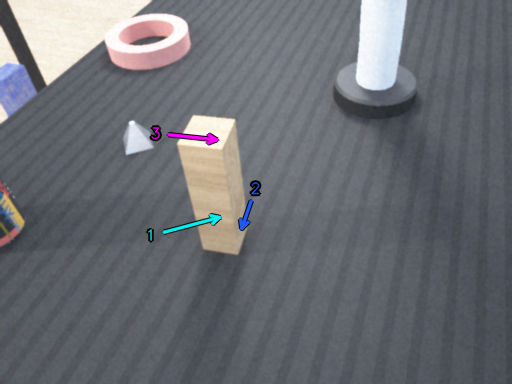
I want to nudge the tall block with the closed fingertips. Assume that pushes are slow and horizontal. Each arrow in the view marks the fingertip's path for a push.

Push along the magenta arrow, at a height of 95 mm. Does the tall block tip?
Yes.
